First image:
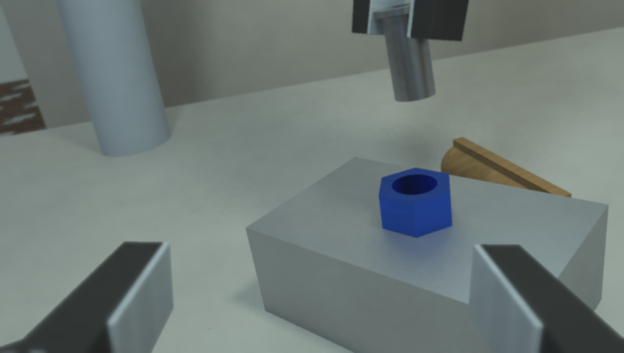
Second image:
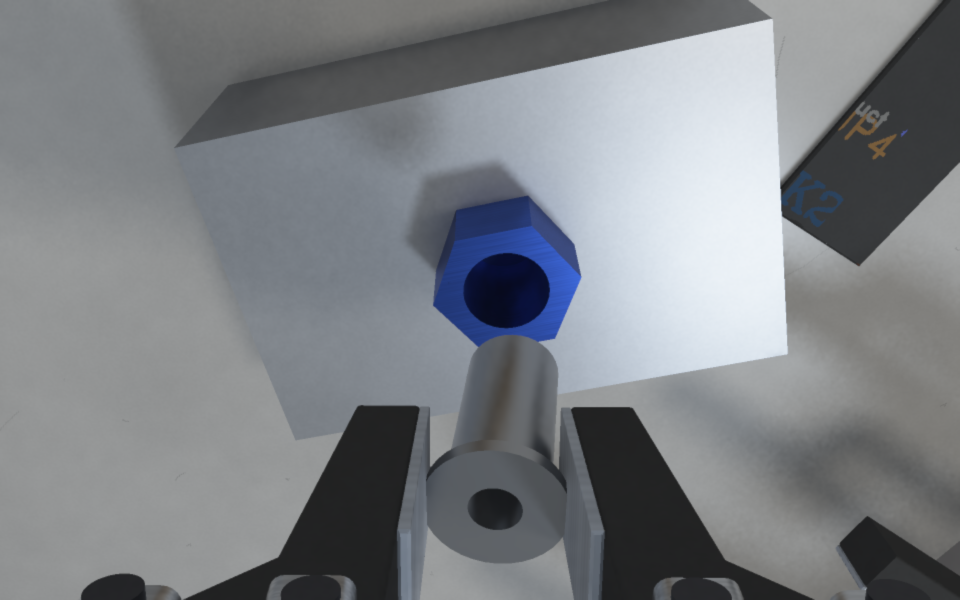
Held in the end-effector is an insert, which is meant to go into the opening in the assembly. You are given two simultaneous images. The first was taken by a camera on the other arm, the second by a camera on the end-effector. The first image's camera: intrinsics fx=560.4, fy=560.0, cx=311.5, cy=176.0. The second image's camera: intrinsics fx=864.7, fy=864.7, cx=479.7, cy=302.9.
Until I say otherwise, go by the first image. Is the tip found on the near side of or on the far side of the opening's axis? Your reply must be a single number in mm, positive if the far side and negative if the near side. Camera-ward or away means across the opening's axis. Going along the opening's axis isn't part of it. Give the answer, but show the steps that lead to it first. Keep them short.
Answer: The first image: tip at [415, 96], opening at [414, 184]
The second image: tip at [513, 372], opening at [506, 291]
Let g be the gap along the axis, d the offset away from the first image's camera, and s the offset to the right in the first image
s ≈ 2.8 mm
In the first image it looks 29.5 mm out along the axis: 0.89 g + 0.45 d = 29.5
In the second image it looks 12.4 mm out along the axis: 0.5 g - 0.65 d - 0.58 s = 12.4
Solving: g = 31.7 mm, d = 2.8 mm
So: 2.8

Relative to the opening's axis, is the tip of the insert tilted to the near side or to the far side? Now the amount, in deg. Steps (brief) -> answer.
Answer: If it were straight, the insert would be seen about 72° from end-on
It's seen about 77° from end-on
Its tail end leans 77 - 72 = 5° to the far side, so its tip points to the near side
So: Near side, 5°

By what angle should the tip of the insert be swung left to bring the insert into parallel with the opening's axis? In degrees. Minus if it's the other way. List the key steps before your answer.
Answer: Tip at [415, 96]
20 mm back along its center line: [406, 36]
If it were straight, that would be at [410, 36]
The difference has a component of 4.5 px left
At about 3.16 px/mm, that's 4.5 / 3.16 = 1.4 mm
Its tail end leans asin(1.4 / 20) = 4° that way, so its tip points right
So: 4

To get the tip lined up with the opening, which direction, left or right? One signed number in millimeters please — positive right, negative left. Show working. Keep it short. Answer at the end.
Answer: Tip at [415, 96], opening at [414, 184]
Gap along the axis ≈ 31.8 mm
Pushed straight in, it lands at [422, 180]
Its miss has a component of 7.9 px right
Scale that way ≈ 2.84 px/mm
Offset = 7.9 / 2.84 = 2.8 mm
So: -2.8

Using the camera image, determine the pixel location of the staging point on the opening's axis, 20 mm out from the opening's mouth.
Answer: [409, 132]

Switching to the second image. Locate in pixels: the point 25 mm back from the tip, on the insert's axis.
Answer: [498, 483]

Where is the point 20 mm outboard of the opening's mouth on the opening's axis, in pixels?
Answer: [509, 351]

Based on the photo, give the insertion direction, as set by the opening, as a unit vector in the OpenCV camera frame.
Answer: [0.00, -0.51, 0.86]

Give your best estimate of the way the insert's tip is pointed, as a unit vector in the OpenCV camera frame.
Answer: [0.11, -0.50, 0.86]

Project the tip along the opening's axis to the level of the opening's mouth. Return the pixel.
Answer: [507, 273]
